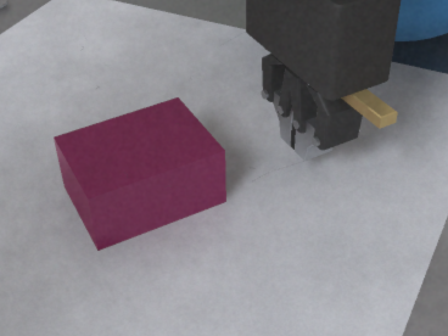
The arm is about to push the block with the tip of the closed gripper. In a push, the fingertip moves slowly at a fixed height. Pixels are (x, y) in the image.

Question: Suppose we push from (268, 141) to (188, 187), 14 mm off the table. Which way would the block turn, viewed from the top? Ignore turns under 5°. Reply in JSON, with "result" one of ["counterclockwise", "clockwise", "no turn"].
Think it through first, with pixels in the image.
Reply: In the image, it goes mostly left.
The center of mass is at (140, 169).
The push's line passes below the center of mass.
Pushing left, below the center of mass, turns it clockwise.
Answer: {"result": "clockwise"}
